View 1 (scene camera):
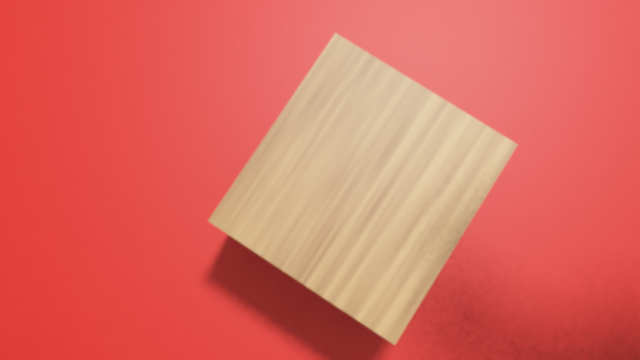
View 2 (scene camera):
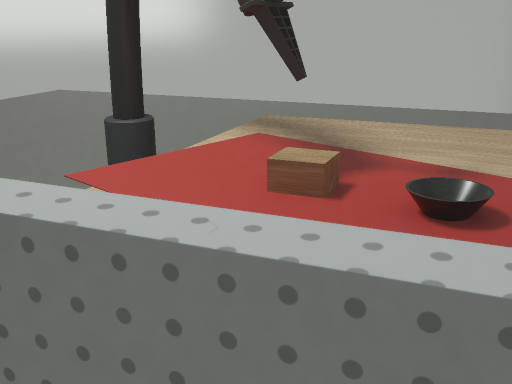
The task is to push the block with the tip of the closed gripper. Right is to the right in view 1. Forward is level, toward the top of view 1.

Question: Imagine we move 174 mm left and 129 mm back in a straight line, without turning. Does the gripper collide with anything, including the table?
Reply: No.
